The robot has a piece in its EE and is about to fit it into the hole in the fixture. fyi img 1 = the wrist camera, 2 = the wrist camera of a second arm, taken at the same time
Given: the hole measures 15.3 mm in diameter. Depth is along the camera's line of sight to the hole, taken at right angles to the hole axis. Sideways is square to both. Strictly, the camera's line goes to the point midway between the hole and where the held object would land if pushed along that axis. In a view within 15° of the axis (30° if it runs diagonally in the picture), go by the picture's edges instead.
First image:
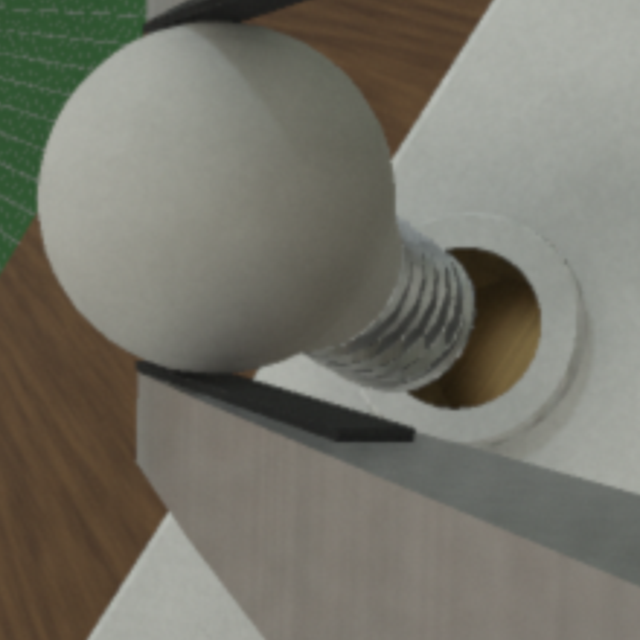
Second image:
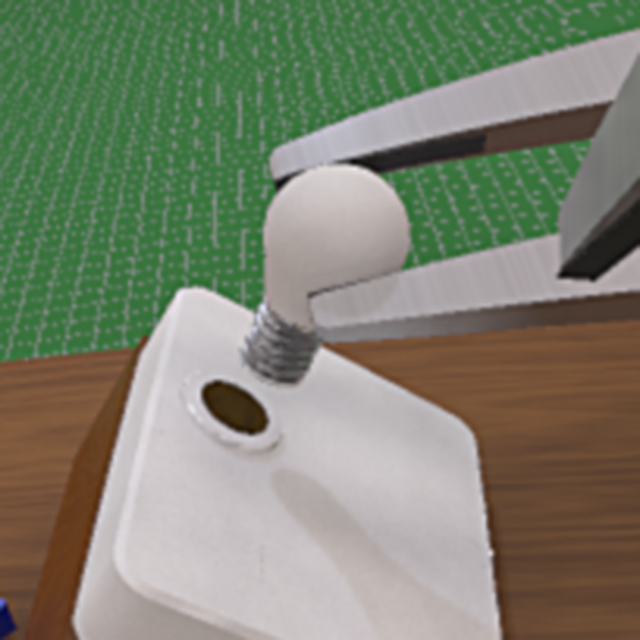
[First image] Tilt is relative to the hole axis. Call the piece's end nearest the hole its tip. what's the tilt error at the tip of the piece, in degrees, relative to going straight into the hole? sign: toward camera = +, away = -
+7°
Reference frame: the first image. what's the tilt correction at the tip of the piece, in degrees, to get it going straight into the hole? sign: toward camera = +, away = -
-7°
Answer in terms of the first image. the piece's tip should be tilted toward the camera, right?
no
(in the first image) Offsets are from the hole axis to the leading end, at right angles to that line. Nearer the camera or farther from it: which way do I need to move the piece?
Farther from it.
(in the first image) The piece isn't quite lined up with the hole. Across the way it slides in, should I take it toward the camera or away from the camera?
away
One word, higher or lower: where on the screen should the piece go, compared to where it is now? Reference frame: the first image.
higher
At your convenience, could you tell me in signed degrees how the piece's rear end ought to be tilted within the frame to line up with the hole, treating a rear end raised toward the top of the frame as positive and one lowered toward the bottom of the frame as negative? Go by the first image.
-3°
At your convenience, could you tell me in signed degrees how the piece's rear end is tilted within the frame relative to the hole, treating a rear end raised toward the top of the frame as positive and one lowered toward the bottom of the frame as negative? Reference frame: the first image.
+3°
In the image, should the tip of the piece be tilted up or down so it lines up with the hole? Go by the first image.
up
